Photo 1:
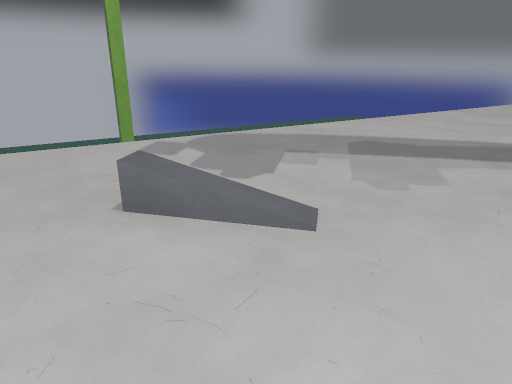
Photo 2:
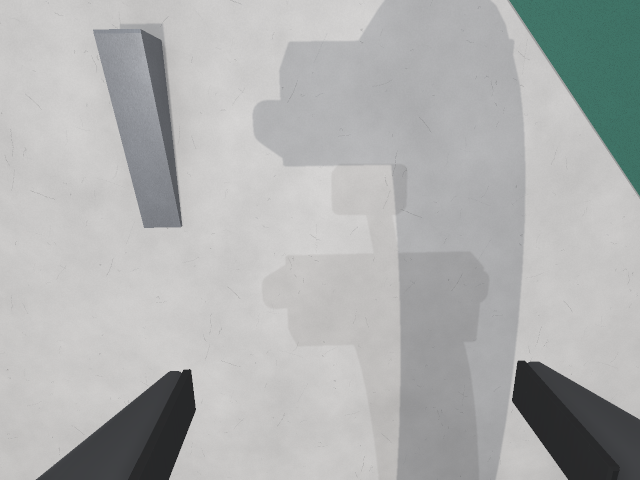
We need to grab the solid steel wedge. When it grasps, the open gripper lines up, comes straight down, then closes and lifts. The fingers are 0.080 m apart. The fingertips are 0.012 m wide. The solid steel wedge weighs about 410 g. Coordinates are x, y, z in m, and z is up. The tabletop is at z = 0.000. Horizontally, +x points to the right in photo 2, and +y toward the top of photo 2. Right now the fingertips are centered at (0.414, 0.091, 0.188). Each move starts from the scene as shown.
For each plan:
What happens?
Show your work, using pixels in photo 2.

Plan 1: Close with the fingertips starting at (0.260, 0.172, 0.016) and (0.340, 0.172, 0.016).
Open fingertips: (65, 88) and (202, 89)
Their height above the table: 0.016 m
Way in: clear.
The fingers overlap it by 0.011 m from their tips.
Width at the pads: 0.024 m
Once gripped, the pads press on it head-on.
Weight: about 410 g
Center of mass: (143, 112), 0.013 m horizontally from the middle of where it's gripped
The pads can hold that.
Answer: It's held firmly, and lifts cleanly.

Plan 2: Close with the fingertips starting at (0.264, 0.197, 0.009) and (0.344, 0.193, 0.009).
Open fingertips: (71, 44) and (209, 50)
Their height above the table: 0.009 m
Way in: clear.
The fingers overlap it by 0.023 m from their tips.
Width at the pads: 0.024 m
Once gripped, the pads press on it head-on.
Weight: about 410 g
Center of mass: (143, 112), 0.039 m horizontally from the middle of where it's gripped
The pads can hold that.
Answer: It's held firmly, and lifts cleanly.

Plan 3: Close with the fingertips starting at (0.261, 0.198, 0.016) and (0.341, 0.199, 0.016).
Open fingertips: (58, 38) and (200, 37)
Their height above the table: 0.016 m
Way in: clear.
The fingers overlap it by 0.016 m from their tips.
Width at the pads: 0.024 m
Once gripped, the pads press on it head-on.
Weight: about 410 g
Center of mass: (143, 112), 0.040 m horizontally from the middle of where it's gripped
The pads can hold that.
Answer: It's held firmly, and lifts cleanly.

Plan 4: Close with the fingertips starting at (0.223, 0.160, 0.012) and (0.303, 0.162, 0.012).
Open fingertips: (10, 109) and (144, 107)
Their height above the table: 0.012 m
Way in: a finger hits the solid steel wedge at (137, 96).
Answer: A finger hits the solid steel wedge on the way in.

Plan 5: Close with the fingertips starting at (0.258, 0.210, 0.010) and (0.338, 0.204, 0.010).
Open fingertips: (57, 19) and (198, 31)
Their height above the table: 0.010 m
Way in: clear.
The fingers overlap it by 0.023 m from their tips.
They meet a corner or a slope.
That's too steep for friction to hold.
Answer: It slips out of the fingers as they lift.

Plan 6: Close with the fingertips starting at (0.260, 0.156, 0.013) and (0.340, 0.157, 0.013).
Open fingertips: (72, 117) and (205, 115)
Their height above the table: 0.013 m
Way in: clear.
The fingers overlap it by 0.010 m from their tips.
Width at the pads: 0.024 m
Once gripped, the pads press on it head-on.
Weight: about 410 g
Center of mass: (143, 112), 0.002 m horizontally from the middle of where it's gripped
The pads can hold that.
Answer: It's held firmly, and lifts cleanly.
